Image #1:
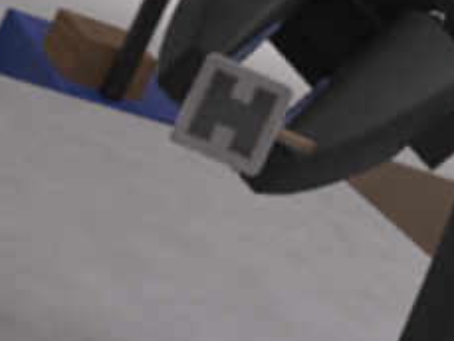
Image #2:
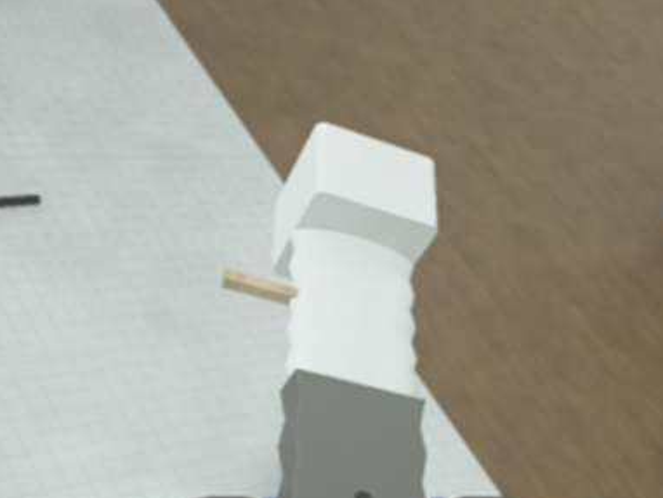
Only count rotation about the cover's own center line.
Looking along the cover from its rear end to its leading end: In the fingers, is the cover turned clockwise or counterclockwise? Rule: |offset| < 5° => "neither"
Clockwise

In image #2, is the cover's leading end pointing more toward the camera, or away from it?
Away
